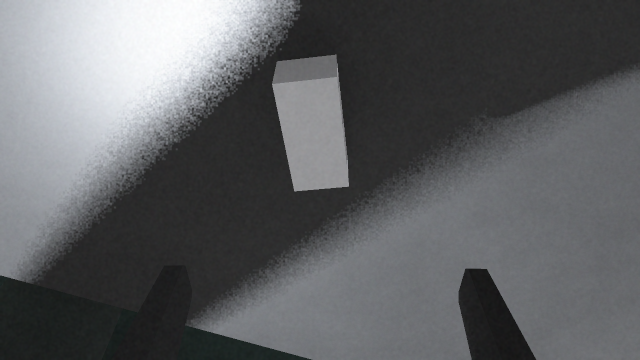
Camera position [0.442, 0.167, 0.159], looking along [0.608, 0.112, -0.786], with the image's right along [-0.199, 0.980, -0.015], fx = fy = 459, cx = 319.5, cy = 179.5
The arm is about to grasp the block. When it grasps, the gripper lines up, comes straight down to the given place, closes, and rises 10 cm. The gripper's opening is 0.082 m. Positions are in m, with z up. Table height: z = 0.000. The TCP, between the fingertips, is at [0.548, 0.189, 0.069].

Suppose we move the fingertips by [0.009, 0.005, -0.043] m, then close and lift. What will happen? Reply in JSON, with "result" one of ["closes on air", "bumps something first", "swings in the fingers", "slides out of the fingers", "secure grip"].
{"result": "closes on air"}
